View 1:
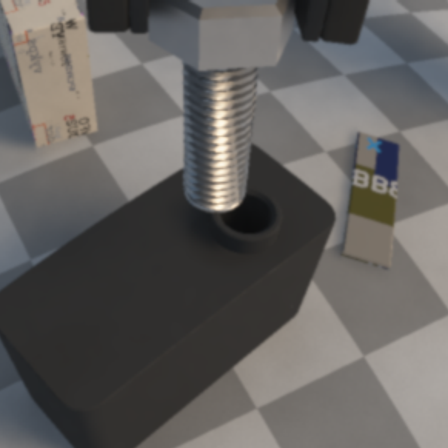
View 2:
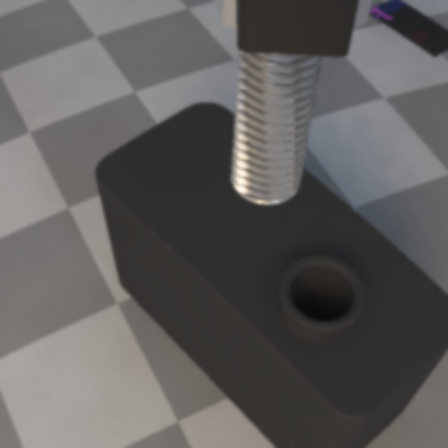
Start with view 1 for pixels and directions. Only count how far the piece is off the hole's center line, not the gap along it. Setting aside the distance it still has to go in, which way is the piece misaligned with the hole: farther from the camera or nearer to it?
Nearer
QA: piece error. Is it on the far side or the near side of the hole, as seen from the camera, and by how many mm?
Near side, 13.7 mm
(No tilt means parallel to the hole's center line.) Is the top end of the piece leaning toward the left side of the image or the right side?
Left side
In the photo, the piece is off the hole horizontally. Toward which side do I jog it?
The right side
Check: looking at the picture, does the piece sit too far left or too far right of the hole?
Too far left
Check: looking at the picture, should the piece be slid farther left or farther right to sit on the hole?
Farther right
